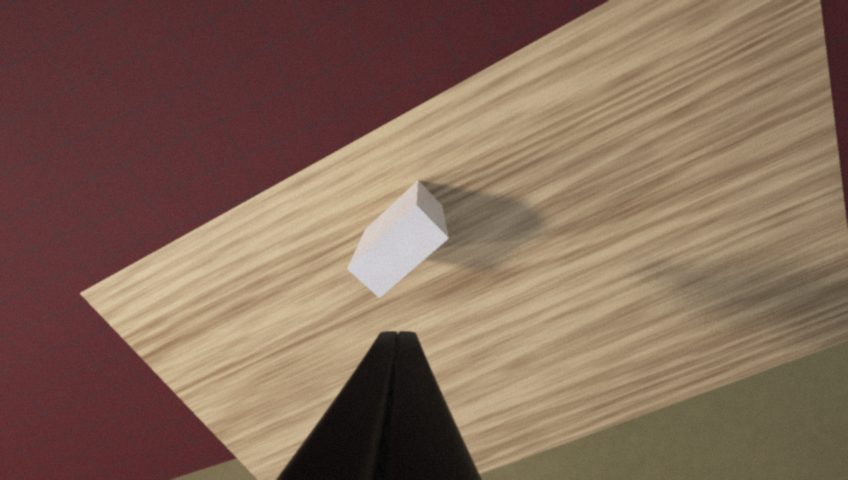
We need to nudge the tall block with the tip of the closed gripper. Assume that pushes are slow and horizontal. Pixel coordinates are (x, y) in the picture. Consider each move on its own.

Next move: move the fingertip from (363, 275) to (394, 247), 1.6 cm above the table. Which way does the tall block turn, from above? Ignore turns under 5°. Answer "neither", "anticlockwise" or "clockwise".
anticlockwise

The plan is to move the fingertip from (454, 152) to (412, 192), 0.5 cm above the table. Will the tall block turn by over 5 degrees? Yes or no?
Yes
